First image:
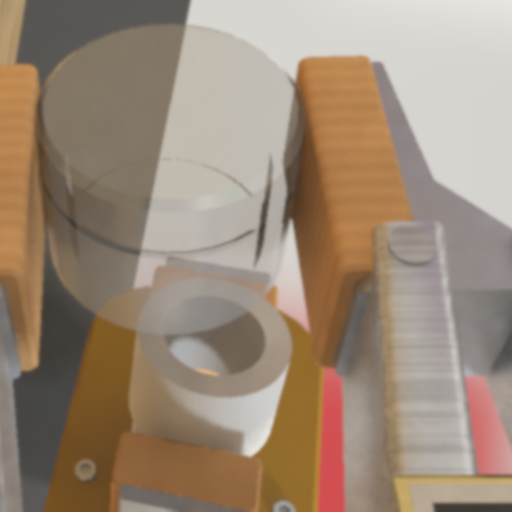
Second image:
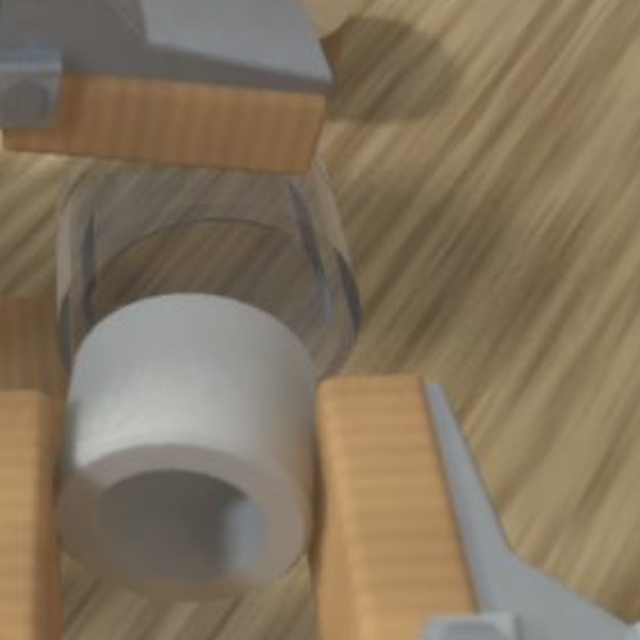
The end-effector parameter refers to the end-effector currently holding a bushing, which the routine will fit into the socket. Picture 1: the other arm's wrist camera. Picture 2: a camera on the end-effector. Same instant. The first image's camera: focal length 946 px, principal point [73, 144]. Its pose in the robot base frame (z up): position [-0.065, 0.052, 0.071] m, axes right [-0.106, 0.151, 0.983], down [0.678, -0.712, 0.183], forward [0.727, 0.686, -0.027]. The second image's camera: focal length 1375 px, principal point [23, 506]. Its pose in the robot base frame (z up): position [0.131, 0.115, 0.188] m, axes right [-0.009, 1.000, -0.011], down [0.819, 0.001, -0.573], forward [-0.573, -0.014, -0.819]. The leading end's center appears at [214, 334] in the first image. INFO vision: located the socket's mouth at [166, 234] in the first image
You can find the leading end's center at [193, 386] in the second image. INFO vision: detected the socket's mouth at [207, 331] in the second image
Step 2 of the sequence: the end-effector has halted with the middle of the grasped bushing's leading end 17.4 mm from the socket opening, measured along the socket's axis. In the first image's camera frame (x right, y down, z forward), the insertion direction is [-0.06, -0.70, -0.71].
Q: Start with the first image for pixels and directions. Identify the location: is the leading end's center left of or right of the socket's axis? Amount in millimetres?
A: 7.3 mm right
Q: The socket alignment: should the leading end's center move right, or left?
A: Left
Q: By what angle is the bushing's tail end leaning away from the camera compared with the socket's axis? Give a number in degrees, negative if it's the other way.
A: -8
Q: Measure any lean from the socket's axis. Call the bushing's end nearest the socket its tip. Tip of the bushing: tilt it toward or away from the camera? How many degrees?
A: Toward, 8°
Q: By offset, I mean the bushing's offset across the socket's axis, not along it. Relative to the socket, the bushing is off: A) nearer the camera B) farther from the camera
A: A
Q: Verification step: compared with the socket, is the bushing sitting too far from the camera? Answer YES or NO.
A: NO
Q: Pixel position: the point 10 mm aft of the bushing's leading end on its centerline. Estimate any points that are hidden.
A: [205, 378]
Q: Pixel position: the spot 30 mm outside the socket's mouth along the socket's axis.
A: [163, 356]
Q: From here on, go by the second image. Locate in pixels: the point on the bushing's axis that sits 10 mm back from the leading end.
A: [184, 466]
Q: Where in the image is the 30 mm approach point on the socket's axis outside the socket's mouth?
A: [235, 542]
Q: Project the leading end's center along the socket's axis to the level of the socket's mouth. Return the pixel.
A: [180, 273]
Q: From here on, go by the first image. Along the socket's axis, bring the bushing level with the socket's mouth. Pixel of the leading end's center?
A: [220, 259]
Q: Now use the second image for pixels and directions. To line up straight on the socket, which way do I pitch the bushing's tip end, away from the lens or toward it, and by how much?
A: Away from the lens, 3°
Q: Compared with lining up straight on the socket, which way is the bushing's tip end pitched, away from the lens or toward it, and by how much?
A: Toward the lens, 3°
